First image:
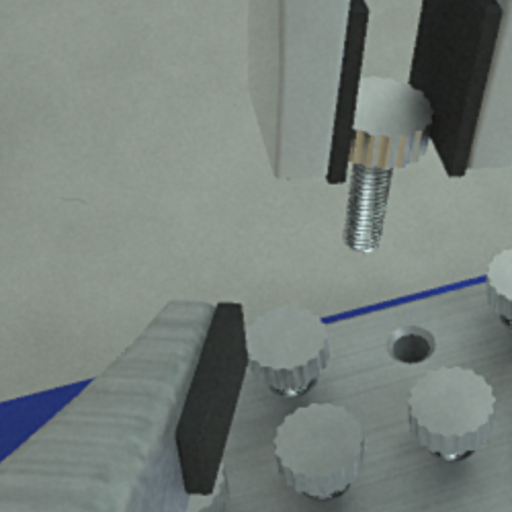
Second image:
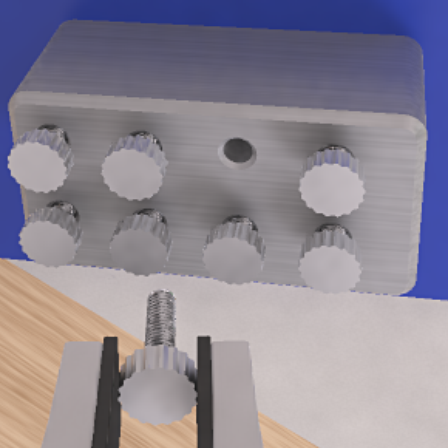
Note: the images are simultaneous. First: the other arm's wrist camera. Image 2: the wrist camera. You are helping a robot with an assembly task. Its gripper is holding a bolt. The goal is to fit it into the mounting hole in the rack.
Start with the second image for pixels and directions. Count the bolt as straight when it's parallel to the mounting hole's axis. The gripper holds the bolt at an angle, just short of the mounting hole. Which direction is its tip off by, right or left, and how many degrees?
Left, 10 degrees
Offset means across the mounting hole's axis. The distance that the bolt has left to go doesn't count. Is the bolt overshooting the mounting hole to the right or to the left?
left
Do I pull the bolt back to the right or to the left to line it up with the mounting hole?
right
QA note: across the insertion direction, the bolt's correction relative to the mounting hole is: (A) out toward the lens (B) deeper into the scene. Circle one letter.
A
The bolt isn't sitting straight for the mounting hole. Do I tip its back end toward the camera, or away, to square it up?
Away
